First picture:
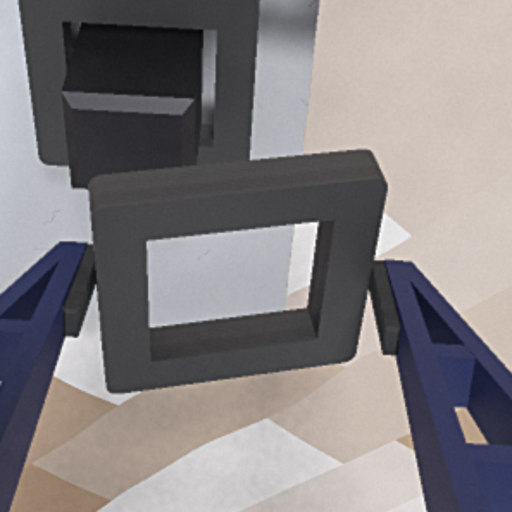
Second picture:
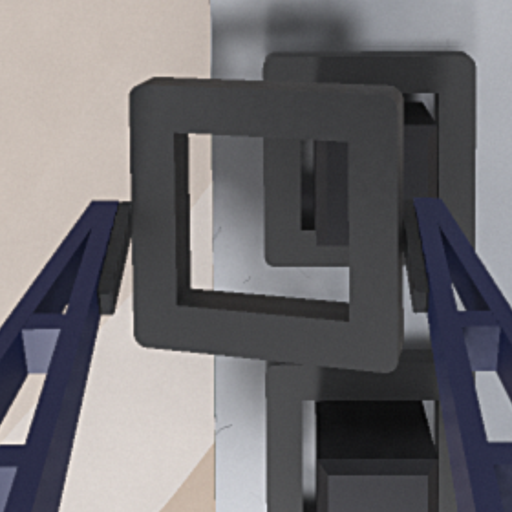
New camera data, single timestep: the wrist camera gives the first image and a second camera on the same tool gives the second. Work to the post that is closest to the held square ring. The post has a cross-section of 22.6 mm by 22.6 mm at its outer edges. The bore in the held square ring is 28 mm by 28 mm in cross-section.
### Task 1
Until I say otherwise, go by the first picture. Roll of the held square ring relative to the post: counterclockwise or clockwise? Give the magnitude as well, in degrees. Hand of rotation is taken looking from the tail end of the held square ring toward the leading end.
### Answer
0°
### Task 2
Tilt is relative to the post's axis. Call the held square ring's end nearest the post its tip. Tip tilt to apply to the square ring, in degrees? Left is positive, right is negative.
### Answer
-13°
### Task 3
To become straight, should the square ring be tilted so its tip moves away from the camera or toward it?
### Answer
It should be tilted so its tip moves toward the camera.
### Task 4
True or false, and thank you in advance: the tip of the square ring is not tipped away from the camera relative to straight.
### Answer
False
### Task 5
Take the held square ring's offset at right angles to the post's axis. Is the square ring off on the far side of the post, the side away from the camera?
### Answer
Yes
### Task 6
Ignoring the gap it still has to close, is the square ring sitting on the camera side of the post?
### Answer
No
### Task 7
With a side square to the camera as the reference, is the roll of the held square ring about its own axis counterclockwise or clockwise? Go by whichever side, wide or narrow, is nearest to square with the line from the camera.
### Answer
Clockwise
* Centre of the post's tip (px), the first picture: (128,153)
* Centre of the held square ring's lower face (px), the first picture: (230,261)
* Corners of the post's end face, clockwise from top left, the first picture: (71,108), (181,114), (181,194), (79,188)
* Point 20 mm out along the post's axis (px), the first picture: (113,235)
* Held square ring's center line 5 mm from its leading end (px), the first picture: (236,284)
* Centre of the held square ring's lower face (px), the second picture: (271,211)
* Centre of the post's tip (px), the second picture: (377,189)
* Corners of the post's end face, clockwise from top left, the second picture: (326,139), (427,138), (428,238), (326,239)
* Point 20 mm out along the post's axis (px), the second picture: (387,223)
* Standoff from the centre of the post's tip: 21.7 mm
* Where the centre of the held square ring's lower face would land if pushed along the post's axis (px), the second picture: (274,175)
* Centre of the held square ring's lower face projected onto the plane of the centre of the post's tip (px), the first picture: (235,170)
